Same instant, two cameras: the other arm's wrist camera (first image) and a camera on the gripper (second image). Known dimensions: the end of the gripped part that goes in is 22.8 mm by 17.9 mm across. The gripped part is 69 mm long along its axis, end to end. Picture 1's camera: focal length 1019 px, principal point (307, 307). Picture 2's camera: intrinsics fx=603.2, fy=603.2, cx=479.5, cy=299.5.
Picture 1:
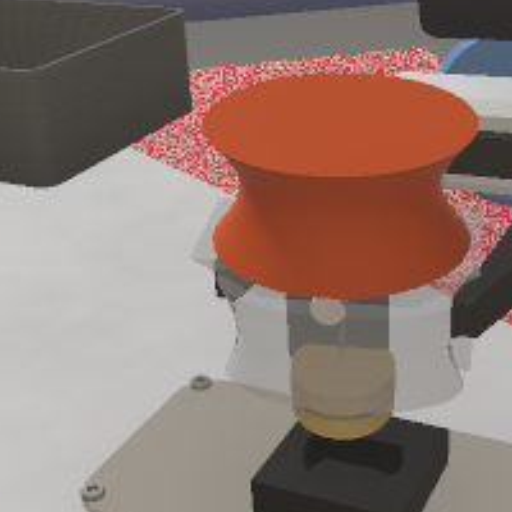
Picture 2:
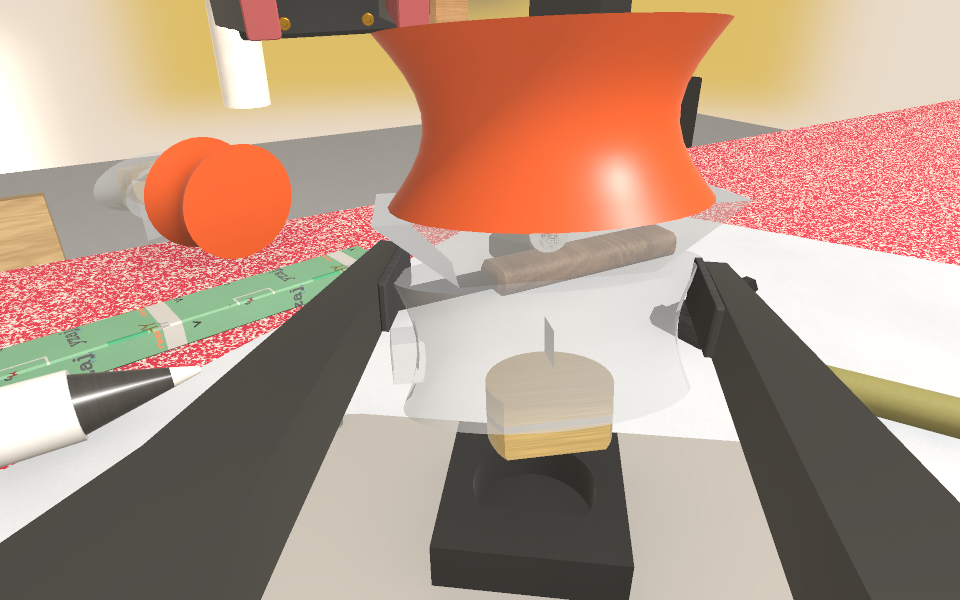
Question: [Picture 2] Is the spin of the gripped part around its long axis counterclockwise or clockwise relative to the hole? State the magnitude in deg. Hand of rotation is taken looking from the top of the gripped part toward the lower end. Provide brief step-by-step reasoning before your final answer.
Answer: Across its lower end, its midline runs from (491, 441) to (605, 429)
Matched to the hole, that would run from (491, 433) to (608, 437)
So it's rolled about 14° counterclockwise
Final answer: 14° counterclockwise
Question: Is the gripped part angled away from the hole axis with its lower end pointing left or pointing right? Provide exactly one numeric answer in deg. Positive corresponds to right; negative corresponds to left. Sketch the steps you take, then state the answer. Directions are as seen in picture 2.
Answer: Lower end at (548, 435)
50 mm back along its center line: (549, 162)
If it were straight, that would be at (565, 169)
The difference has a component of 16.6 px left
At about 6.61 px/mm, that's 16.6 / 6.61 = 2.5 mm
Its top leans asin(2.5 / 50) = 3° that way, so its lower end points right
Final answer: 3
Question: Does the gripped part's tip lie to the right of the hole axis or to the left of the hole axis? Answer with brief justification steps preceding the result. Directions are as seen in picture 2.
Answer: Lower end at (548, 435), hole at (534, 483)
Gap along the axis ≈ 12.3 mm
Pushed straight in, it lands at (545, 484)
Its miss has a component of 11.8 px right
Scale that way ≈ 5.15 px/mm
Offset = 11.8 / 5.15 = 2.3 mm
Final answer: right
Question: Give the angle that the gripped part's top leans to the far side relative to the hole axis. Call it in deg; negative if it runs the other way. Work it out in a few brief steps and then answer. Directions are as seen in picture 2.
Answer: Lower end at (548, 435)
50 mm back along its center line: (549, 162)
If it were straight, that would be at (565, 169)
The difference has a component of 8.6 px to the far side
At about 1.68 px/mm, that's 8.6 / 1.68 = 5.1 mm
Its top leans asin(5.1 / 50) = 6° that way, so its lower end points to the near side
Final answer: 6
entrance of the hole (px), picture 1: (353, 453)
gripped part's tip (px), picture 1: (343, 406)
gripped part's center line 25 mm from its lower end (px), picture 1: (341, 314)
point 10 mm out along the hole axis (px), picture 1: (352, 417)
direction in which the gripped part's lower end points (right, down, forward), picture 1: [0.03, 0.82, 0.57]
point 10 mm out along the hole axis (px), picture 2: (536, 443)
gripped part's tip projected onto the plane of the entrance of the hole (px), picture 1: (344, 451)
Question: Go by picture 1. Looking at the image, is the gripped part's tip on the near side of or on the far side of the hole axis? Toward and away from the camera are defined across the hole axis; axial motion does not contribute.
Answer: far side
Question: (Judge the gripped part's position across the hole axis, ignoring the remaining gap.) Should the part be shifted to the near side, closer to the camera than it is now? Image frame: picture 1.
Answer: Yes
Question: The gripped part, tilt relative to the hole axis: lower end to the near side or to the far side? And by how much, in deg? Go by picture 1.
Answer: 7° to the far side
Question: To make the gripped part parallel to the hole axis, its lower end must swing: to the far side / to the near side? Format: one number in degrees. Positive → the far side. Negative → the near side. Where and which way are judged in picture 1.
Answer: -7
